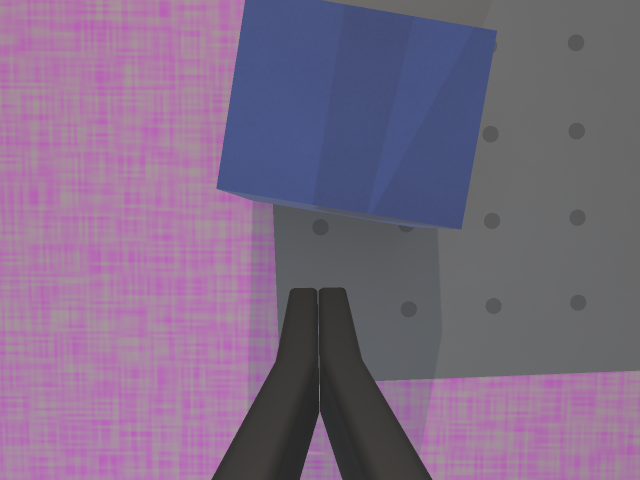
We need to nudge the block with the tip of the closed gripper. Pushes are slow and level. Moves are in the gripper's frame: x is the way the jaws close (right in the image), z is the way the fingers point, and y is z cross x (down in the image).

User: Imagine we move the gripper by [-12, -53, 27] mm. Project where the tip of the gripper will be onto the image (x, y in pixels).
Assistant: [273, 117]

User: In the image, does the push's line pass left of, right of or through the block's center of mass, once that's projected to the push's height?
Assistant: Left of it

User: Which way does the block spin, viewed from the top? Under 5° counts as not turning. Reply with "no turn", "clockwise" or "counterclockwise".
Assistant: clockwise
